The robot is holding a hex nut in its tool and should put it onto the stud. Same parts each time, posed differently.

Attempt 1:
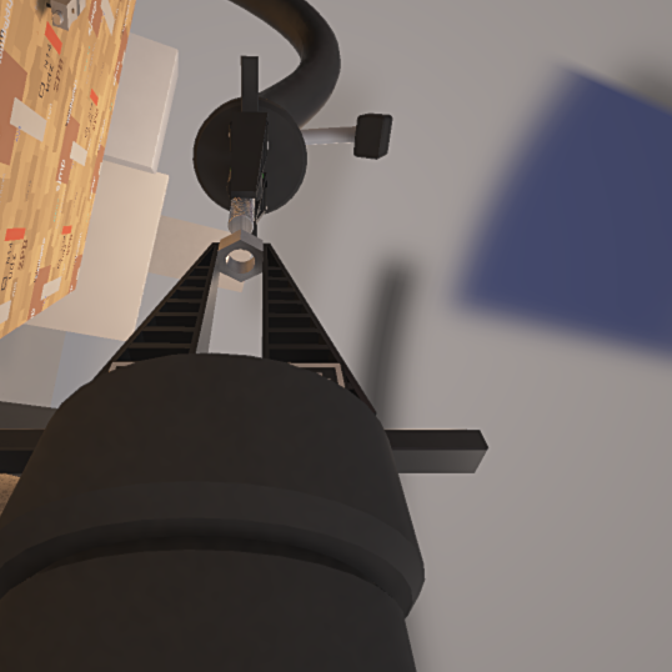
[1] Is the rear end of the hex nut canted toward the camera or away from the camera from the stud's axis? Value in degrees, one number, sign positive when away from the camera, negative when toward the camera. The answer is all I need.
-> 0
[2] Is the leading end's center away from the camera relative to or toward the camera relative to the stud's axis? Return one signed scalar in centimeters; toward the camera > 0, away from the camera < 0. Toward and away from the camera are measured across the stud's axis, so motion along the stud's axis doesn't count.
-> -1.0
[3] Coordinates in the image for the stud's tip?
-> (240, 226)
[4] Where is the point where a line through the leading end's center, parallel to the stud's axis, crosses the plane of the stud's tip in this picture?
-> (242, 245)
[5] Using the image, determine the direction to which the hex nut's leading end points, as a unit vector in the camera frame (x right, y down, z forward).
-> [-0.02, -0.56, 0.83]

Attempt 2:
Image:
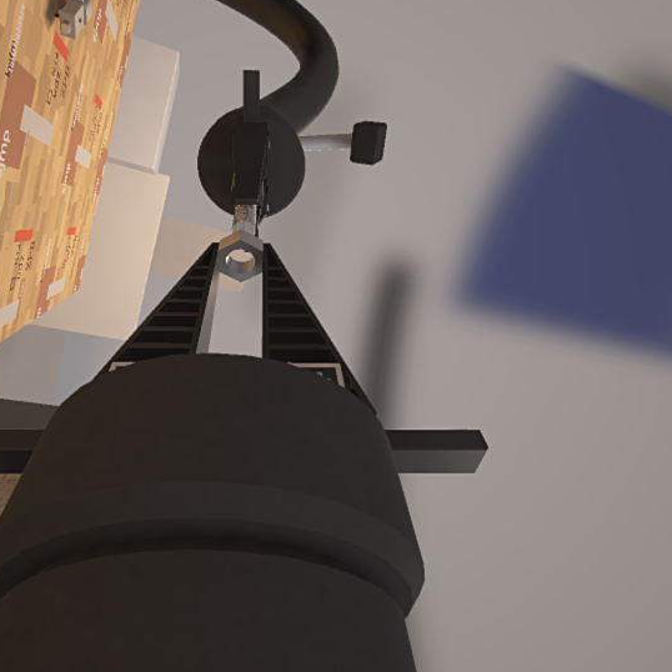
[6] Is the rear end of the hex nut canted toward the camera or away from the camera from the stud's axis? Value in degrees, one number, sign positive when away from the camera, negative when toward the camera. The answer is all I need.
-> 0
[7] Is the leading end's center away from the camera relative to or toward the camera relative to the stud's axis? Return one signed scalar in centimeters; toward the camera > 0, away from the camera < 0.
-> 0.0
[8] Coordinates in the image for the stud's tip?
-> (243, 231)
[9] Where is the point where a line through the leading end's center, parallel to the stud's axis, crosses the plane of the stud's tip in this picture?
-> (243, 231)
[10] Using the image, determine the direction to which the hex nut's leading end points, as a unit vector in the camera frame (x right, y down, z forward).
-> [-0.02, -0.56, 0.83]

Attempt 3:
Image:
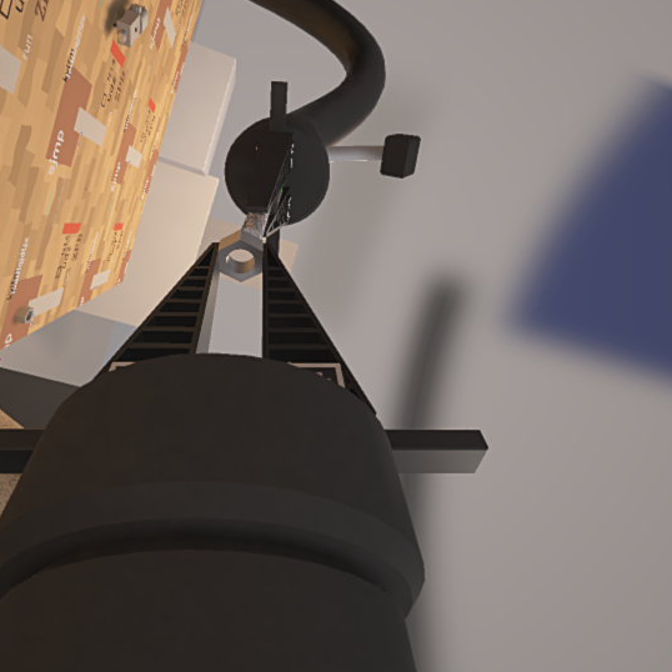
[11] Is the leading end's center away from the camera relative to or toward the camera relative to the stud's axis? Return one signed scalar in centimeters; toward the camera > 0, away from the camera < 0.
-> +0.5
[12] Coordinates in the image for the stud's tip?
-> (249, 238)
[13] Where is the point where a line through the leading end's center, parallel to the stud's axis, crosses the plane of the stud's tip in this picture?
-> (249, 228)
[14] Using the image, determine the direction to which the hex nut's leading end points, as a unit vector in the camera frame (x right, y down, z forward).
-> [-0.02, -0.56, 0.83]

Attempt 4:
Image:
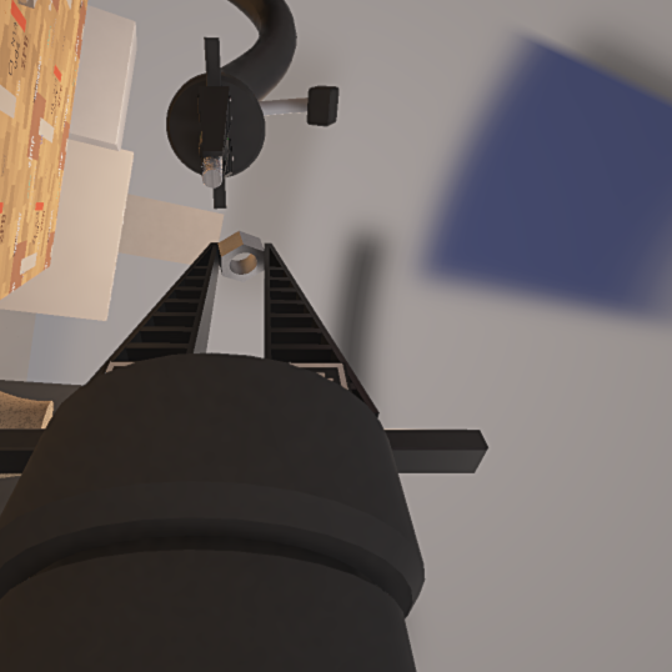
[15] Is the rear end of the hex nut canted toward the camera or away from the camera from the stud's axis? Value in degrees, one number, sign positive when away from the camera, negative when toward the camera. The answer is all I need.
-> +5
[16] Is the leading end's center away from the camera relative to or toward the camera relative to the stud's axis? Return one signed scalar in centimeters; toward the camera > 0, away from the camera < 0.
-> -0.5
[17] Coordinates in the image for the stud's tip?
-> (212, 179)
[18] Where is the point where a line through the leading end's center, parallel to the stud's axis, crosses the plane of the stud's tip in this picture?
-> (235, 186)
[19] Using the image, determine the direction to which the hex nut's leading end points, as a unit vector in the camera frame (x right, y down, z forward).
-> [-0.25, -0.67, 0.70]

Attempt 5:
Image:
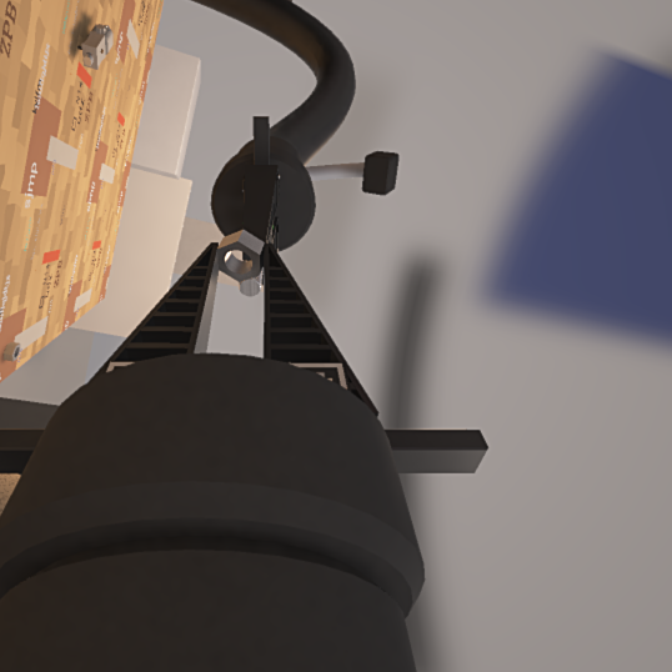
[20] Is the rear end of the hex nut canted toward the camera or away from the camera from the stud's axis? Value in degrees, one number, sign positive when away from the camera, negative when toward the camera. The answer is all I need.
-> +4
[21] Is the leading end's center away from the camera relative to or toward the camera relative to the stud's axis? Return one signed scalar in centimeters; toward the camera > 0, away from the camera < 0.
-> +2.9
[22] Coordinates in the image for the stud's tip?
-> (249, 288)
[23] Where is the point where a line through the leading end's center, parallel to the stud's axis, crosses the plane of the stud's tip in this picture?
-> (245, 239)
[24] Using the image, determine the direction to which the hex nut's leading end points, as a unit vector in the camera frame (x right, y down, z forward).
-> [0.19, -0.59, 0.78]

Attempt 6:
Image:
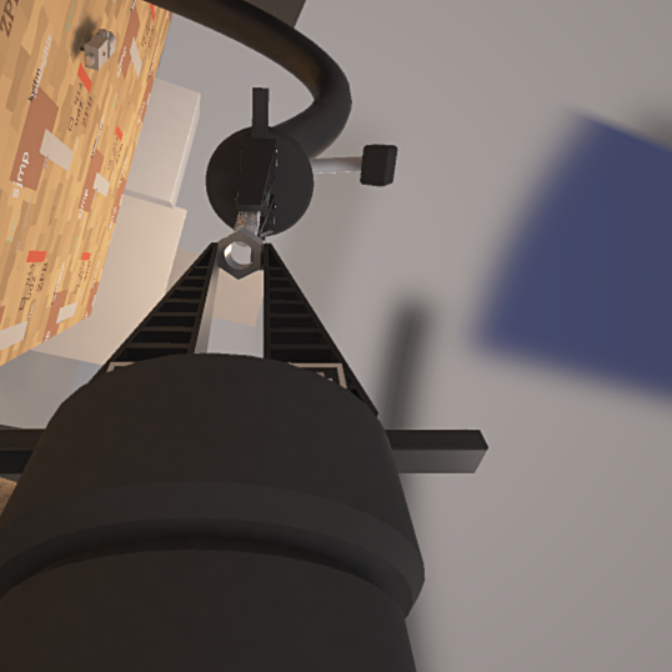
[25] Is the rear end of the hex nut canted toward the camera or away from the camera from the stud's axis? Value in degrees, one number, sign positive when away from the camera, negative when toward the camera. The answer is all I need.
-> -12
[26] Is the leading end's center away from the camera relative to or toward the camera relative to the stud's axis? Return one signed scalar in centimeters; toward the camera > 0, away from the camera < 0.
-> -0.2
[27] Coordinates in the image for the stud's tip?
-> (244, 236)
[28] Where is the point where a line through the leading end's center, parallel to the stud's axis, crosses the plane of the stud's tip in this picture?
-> (245, 241)
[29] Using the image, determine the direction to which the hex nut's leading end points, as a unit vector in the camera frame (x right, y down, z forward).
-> [0.13, -0.25, 0.96]

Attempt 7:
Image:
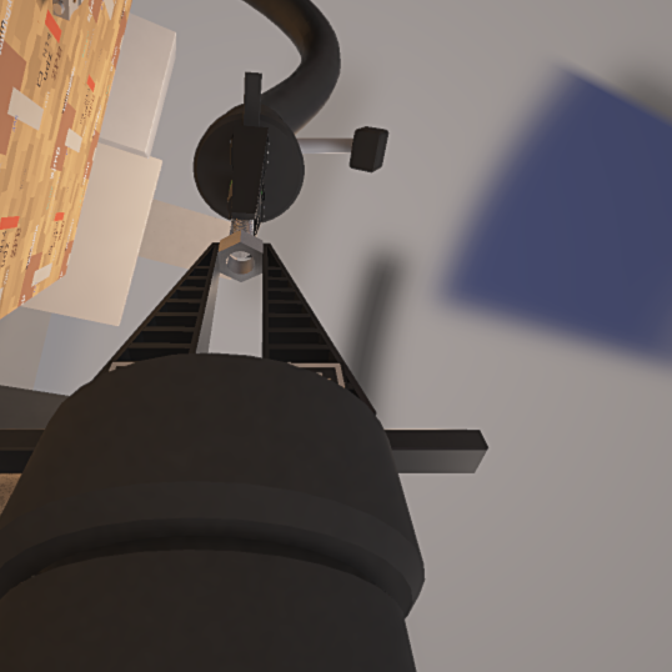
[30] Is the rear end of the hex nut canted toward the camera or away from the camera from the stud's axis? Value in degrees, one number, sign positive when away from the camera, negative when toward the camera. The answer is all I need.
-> +2
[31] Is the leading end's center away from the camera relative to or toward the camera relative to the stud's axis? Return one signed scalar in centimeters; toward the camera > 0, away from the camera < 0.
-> +0.4
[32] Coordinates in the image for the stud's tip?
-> (239, 248)
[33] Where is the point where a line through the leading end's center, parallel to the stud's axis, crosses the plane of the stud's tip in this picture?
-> (242, 241)
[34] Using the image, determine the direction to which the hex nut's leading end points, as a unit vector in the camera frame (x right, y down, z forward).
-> [-0.01, -0.62, 0.78]

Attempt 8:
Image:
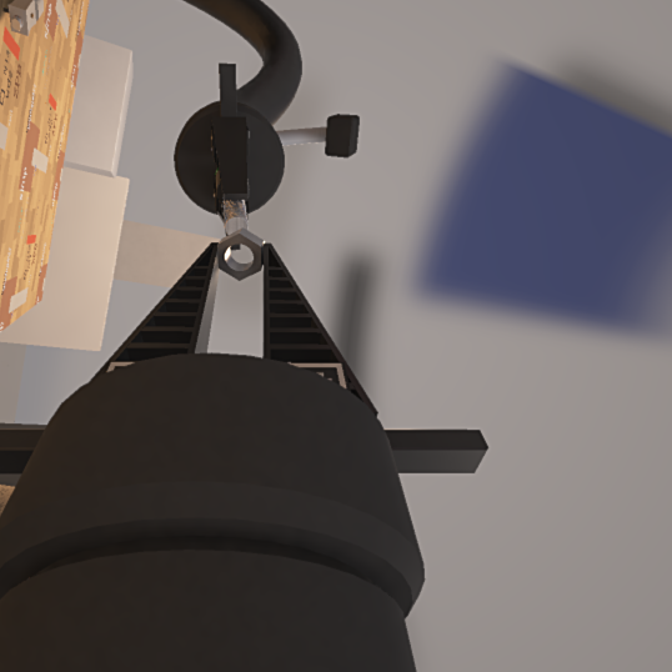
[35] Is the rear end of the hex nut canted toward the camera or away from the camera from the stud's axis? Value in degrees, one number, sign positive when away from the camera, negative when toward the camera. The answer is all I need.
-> -14
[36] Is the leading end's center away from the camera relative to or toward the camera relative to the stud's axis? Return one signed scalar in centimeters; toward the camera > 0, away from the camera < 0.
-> -0.5
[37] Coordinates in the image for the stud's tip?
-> (236, 227)
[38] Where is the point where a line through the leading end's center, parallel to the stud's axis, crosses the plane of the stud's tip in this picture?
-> (241, 235)
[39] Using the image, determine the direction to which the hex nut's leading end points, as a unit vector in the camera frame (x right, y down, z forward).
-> [0.10, -0.36, 0.93]
